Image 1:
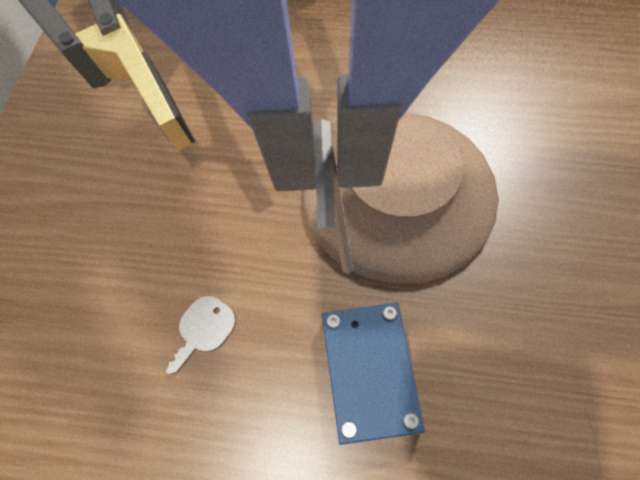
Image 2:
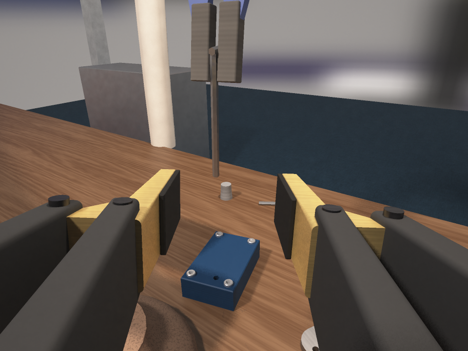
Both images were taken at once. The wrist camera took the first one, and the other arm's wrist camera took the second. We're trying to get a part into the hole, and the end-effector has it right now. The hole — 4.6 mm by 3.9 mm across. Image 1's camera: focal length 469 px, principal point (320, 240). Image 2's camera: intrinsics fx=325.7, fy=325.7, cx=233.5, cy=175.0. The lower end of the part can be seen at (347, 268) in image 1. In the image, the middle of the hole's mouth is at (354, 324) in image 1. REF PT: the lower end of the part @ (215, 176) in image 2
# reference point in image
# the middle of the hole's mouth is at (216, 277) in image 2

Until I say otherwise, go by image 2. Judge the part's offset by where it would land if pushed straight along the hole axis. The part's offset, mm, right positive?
2.7 mm
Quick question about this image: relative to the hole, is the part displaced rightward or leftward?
It's displaced rightward.
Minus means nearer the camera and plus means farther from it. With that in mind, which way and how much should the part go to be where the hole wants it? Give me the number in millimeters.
+1.8 mm
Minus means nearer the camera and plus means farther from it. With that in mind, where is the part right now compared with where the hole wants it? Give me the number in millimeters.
-1.8 mm
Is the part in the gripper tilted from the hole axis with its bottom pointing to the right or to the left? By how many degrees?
left, 1°
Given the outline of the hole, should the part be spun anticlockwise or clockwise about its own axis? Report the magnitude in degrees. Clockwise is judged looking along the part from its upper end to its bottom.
Hard to tell from this view: probably between 9° clockwise and 21° anticlockwise. A closer look or another angle would help.
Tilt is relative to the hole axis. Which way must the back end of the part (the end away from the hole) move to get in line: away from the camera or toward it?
Away from the camera
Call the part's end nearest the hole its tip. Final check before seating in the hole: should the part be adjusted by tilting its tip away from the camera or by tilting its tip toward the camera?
It should be adjusted by tilting its tip 6° toward the camera.
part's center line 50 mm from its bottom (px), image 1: (332, 186)
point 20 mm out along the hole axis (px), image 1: (355, 313)
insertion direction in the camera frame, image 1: [0.06, 0.41, 0.91]
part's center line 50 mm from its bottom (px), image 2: (214, 92)
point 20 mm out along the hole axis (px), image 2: (215, 254)
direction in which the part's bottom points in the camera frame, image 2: [-0.01, 0.87, 0.50]
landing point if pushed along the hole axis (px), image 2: (220, 279)
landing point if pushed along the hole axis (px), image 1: (348, 324)
